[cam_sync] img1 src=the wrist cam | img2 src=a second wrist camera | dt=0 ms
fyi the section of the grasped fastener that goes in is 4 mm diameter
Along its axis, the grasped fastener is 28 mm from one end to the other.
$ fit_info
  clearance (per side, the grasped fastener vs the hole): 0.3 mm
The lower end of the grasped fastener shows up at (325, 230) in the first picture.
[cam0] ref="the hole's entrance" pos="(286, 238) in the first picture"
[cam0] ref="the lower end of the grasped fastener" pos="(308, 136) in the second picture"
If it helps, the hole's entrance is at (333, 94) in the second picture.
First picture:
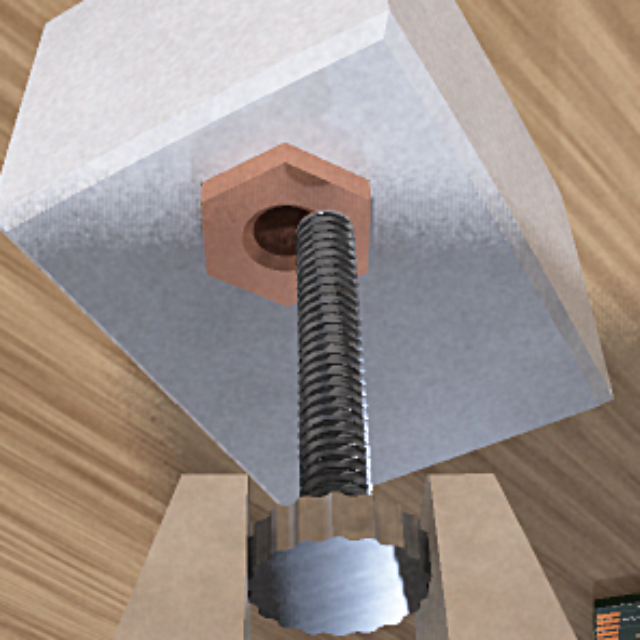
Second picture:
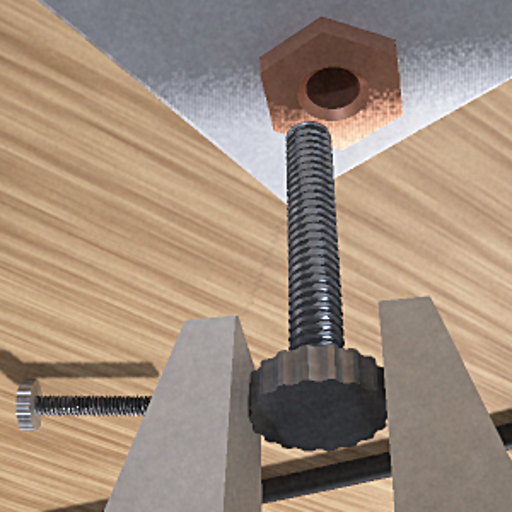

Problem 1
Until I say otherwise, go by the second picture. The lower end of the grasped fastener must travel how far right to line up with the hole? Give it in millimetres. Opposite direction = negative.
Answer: 2.3

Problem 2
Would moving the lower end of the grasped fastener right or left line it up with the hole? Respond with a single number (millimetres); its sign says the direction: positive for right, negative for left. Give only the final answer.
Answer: 2.3

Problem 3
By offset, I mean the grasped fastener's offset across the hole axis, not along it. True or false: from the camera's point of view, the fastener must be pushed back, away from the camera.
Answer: False

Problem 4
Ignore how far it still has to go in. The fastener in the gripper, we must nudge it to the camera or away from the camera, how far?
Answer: To the camera, 2.8 mm.
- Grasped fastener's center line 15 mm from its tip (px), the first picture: (332, 401)
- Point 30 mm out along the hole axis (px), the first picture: (288, 618)
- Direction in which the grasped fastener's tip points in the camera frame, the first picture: [0.00, -0.79, 0.62]
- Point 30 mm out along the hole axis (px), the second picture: (354, 395)
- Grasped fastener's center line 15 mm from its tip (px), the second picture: (314, 271)
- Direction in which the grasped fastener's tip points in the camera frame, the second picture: [0.00, -0.79, 0.62]
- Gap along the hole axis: 2.2 mm
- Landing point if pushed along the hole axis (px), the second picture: (307, 120)
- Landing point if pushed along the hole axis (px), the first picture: (324, 209)

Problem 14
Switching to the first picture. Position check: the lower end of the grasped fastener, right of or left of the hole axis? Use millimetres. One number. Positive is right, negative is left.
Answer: 2.6

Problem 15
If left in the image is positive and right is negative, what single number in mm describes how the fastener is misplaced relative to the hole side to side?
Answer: -2.6 mm

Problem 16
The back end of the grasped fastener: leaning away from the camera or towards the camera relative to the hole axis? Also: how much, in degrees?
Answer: 0 deg
